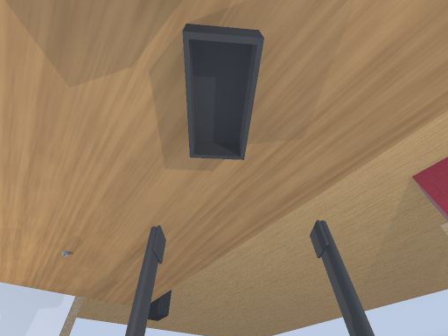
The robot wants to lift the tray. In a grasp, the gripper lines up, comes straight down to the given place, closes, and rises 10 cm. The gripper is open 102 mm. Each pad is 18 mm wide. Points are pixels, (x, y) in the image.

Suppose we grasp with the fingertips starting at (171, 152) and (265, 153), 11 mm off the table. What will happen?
It's held firmly, and lifts cleanly.
